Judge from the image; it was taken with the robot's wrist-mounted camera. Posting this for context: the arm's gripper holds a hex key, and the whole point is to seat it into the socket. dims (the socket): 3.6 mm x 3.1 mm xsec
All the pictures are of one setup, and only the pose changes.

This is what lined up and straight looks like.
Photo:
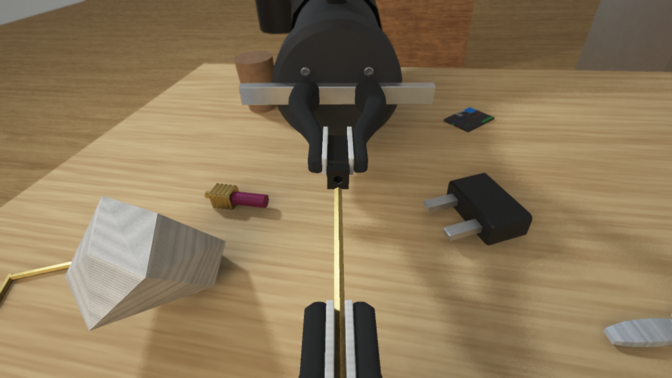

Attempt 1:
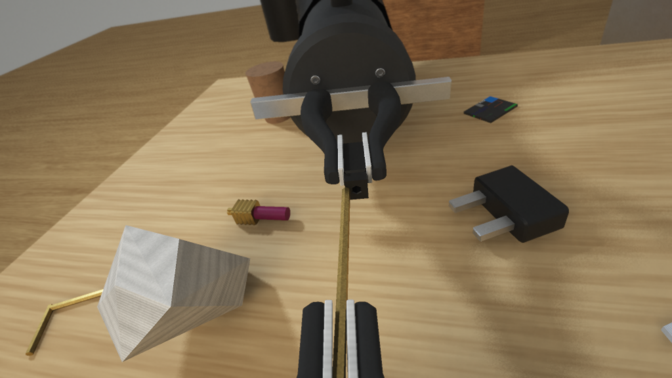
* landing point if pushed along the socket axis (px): (346, 189)

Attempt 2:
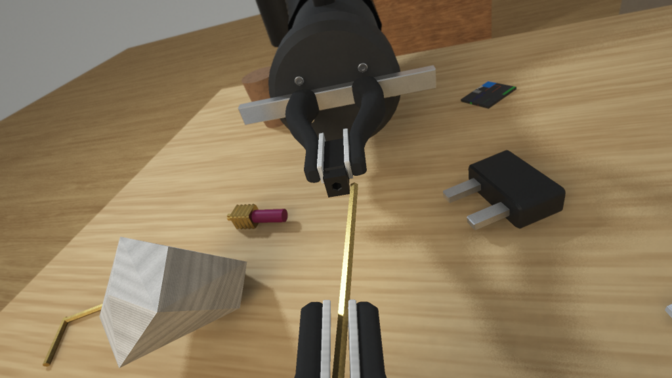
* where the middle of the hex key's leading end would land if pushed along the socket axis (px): (354, 183)

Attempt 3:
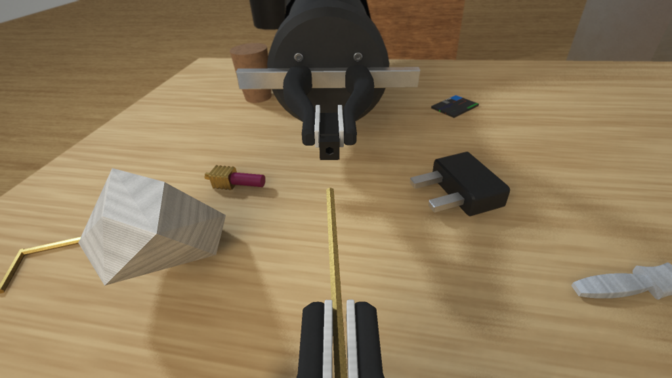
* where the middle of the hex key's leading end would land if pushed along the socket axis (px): (329, 154)

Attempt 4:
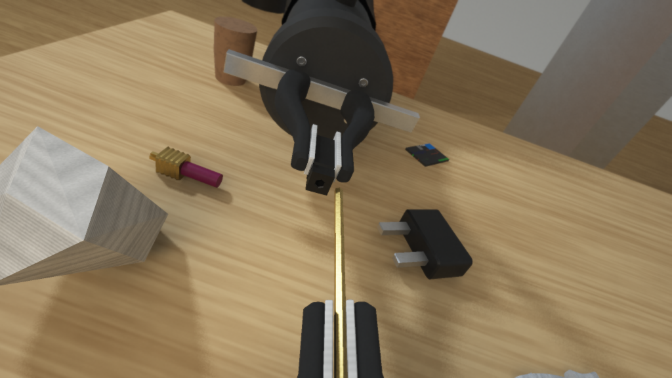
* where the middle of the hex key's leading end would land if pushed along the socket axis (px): (338, 189)

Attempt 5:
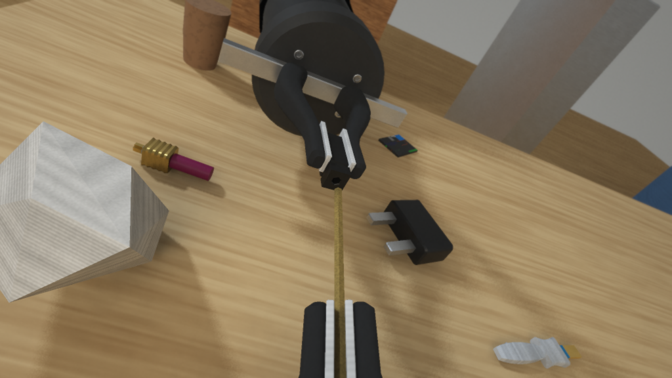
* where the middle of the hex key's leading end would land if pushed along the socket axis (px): (336, 181)

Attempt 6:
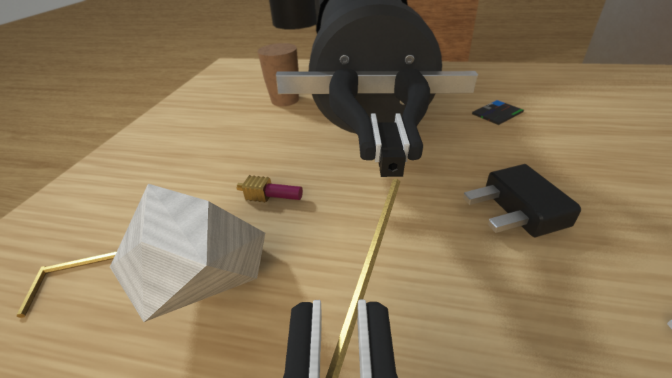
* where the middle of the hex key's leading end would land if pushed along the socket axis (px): (393, 167)

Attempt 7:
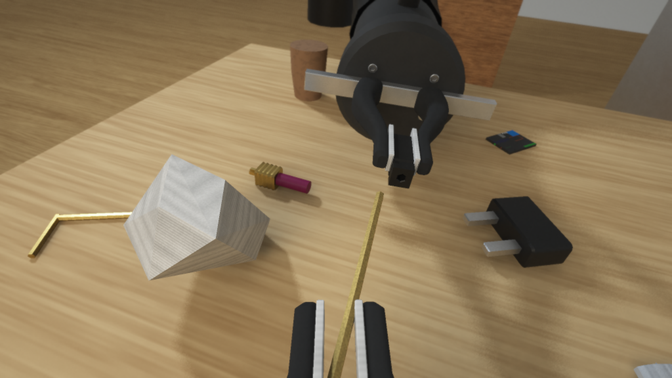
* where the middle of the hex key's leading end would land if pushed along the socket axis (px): (380, 175)
